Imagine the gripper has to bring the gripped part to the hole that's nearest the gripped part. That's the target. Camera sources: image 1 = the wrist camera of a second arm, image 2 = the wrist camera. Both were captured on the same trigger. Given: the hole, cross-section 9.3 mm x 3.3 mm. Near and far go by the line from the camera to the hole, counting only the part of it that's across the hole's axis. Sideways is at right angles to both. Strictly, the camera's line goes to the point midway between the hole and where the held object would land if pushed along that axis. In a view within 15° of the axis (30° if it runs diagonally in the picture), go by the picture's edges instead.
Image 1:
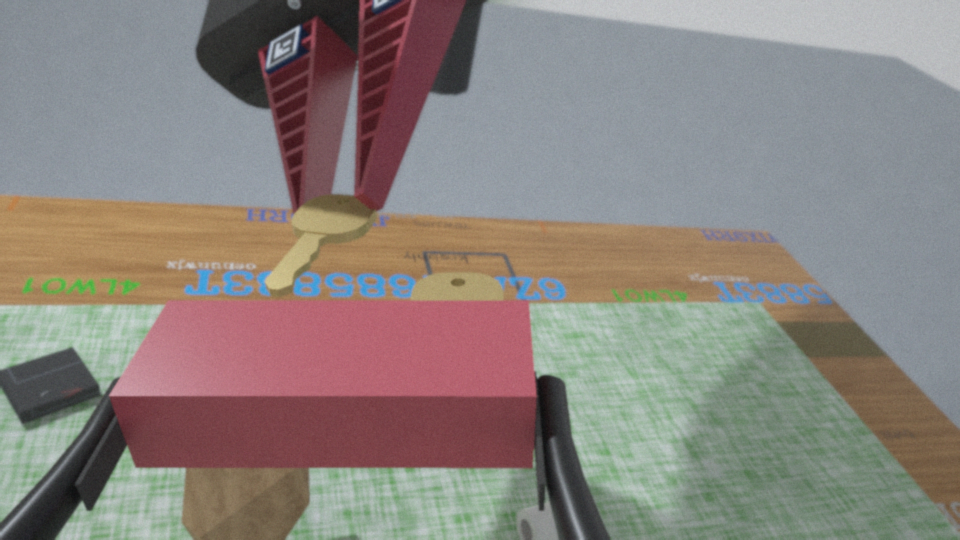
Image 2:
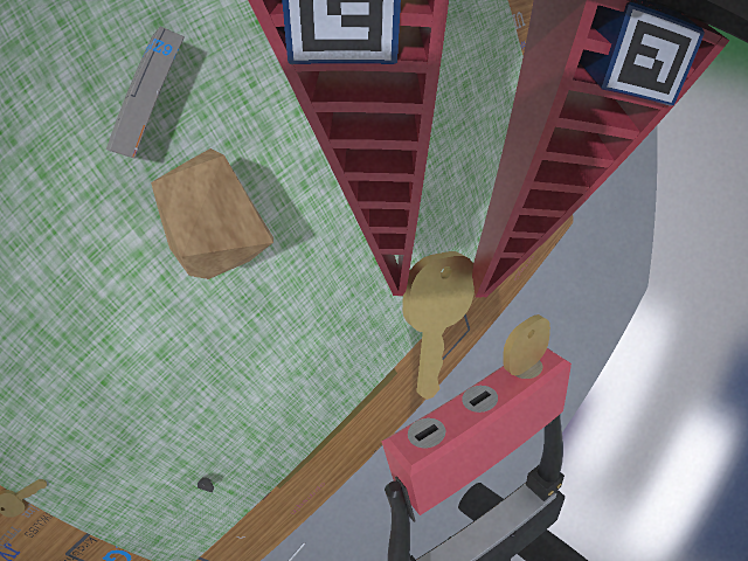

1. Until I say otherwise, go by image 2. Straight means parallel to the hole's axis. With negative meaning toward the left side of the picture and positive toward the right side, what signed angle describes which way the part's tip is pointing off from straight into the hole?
-12°
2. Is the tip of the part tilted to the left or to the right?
The tip is tilted to the left.
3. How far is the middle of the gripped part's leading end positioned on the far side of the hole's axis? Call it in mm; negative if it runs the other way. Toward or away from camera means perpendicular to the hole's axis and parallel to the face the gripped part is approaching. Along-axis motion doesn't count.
2.2
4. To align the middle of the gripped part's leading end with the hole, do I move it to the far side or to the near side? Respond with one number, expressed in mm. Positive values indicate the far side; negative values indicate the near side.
-2.2
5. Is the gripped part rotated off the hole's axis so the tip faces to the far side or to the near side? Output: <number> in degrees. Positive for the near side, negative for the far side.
5
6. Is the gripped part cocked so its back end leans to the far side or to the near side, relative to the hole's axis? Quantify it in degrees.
5° to the far side
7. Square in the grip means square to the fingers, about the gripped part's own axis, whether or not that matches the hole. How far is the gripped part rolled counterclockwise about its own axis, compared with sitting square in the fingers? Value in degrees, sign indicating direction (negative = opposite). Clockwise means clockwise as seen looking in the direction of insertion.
27
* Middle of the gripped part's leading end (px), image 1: (274, 292)
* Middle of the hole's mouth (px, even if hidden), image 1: (243, 332)
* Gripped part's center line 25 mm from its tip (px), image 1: (313, 244)
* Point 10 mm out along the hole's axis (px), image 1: (253, 308)
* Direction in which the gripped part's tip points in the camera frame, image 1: [-0.23, 0.54, -0.81]
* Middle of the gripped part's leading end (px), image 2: (428, 396)
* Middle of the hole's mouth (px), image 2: (426, 432)
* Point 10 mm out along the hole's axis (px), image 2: (423, 416)
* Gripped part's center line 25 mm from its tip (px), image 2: (435, 337)
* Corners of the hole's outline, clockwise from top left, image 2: (414, 436), (434, 424), (439, 429), (418, 441)
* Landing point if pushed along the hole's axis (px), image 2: (432, 427)
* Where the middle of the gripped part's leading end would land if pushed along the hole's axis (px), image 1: (257, 334)
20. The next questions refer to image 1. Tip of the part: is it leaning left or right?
Left.
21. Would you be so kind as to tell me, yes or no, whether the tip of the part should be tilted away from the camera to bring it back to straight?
No
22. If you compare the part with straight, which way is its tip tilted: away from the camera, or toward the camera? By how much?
Away from the camera, 7 degrees
